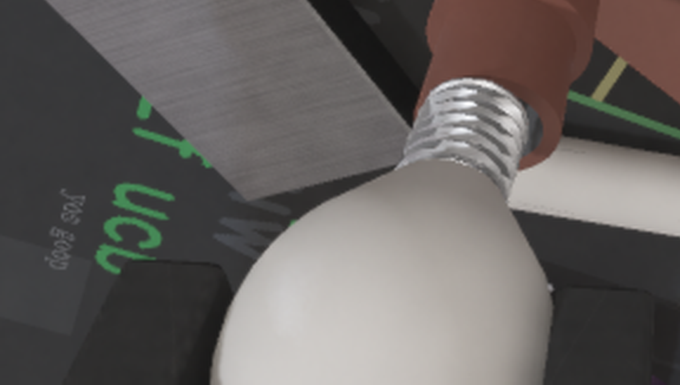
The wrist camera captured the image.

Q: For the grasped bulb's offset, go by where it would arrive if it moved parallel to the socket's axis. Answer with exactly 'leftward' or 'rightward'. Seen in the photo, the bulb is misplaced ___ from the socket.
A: leftward
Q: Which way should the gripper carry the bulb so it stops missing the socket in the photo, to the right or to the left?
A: It should carry it to the right.
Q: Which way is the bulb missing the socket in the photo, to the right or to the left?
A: It's missing it to the left.
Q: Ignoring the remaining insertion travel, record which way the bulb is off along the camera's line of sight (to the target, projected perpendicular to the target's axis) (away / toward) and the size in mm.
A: Toward, 3.5 mm
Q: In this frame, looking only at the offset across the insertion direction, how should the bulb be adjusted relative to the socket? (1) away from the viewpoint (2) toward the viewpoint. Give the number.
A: 1
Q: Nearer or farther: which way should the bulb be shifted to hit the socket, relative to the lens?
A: Farther
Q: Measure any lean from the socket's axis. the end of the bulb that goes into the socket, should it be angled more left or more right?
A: left
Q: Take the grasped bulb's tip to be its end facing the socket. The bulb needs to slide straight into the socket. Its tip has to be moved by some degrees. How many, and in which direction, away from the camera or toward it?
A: 6 degrees, toward the camera.
